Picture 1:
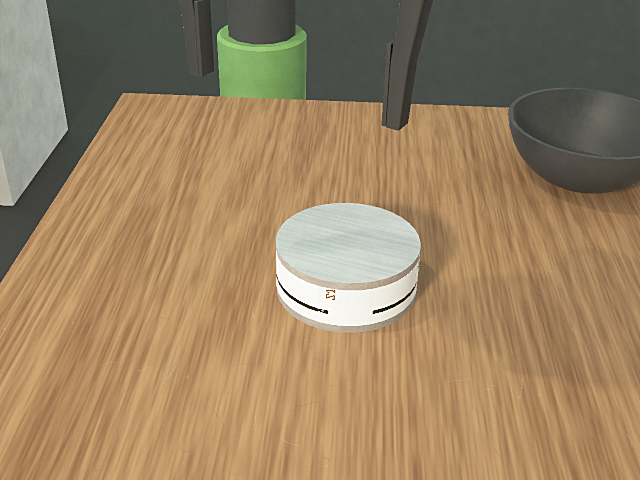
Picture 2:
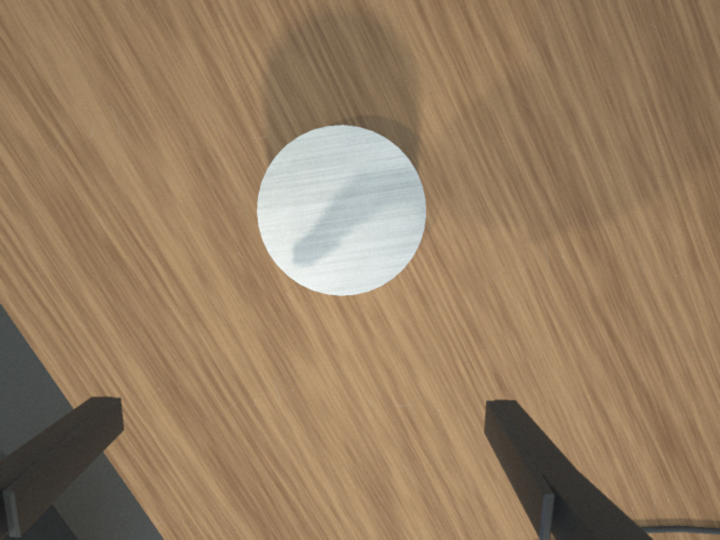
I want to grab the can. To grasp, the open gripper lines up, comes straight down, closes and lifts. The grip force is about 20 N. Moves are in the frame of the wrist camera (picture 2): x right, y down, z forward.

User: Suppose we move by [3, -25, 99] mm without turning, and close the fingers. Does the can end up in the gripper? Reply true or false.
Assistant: false

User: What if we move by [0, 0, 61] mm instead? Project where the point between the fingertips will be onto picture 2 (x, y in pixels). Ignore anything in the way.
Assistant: [324, 365]

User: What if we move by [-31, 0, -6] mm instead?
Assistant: [183, 422]
